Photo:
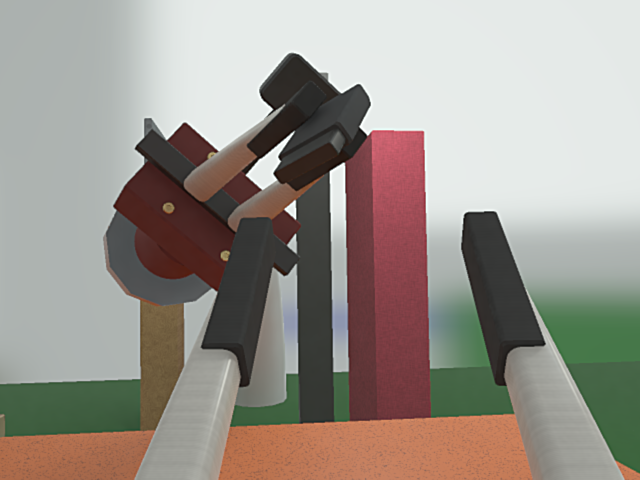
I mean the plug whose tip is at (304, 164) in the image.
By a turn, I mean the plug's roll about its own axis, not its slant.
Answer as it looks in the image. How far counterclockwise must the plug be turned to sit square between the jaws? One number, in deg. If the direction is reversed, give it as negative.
12
